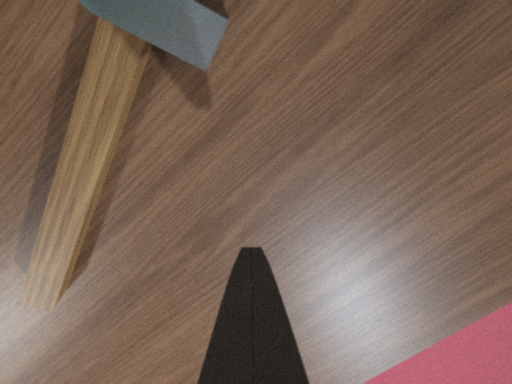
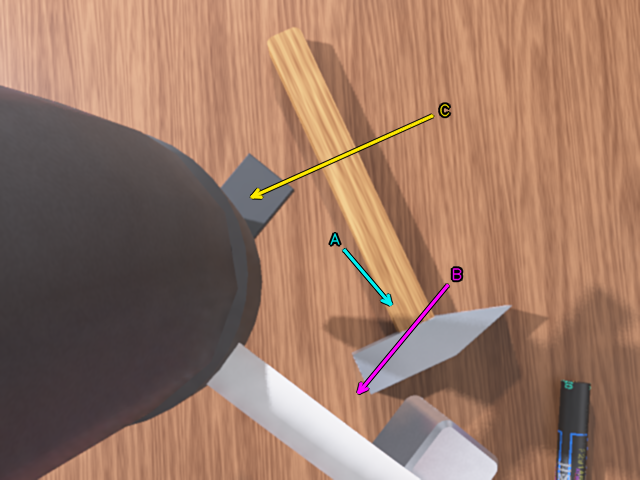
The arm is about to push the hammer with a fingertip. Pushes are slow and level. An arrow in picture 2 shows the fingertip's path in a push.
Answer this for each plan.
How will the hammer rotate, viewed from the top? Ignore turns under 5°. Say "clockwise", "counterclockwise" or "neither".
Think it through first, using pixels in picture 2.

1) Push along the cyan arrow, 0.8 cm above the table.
Center of mass: (411, 325)
Path: (344, 250) to (390, 304)
Looking along the push, its line passes 0.1 cm right of the center of mass.
The fingertip meets that side 74° from head-on, so it slides along it, and the force ends up left of the center of mass.
That turns it clockwise.
Answer: clockwise
